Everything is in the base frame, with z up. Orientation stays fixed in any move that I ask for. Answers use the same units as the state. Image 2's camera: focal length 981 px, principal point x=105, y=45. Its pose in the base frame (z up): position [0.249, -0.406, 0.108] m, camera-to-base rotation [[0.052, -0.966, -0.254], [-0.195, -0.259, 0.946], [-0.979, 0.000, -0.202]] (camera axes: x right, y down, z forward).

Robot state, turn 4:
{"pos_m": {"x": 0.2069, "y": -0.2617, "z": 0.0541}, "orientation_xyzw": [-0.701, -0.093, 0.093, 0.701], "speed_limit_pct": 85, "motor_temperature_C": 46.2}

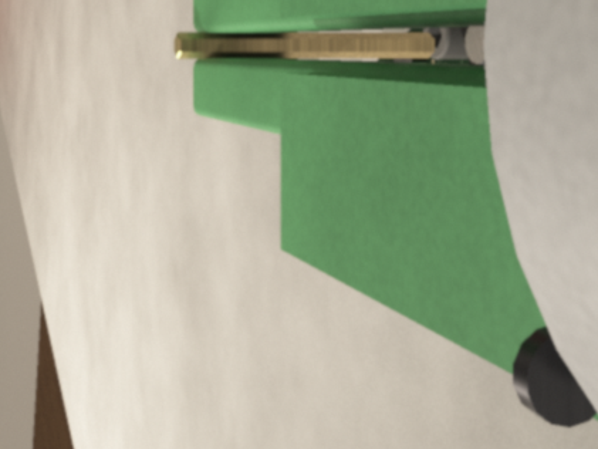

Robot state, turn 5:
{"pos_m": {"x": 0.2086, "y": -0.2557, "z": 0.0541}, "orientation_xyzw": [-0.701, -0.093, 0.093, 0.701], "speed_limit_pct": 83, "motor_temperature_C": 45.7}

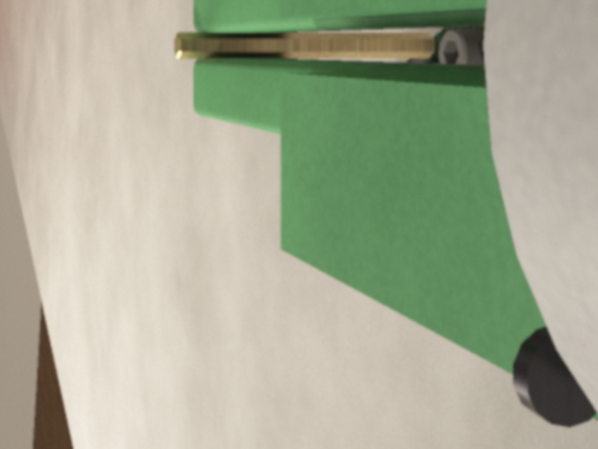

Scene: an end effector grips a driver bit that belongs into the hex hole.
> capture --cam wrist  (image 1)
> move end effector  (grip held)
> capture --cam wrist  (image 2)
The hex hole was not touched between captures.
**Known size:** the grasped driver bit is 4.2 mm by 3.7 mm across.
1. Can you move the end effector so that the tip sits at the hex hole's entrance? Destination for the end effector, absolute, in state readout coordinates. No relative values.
{"x": 0.2070, "y": -0.2552, "z": 0.0497}
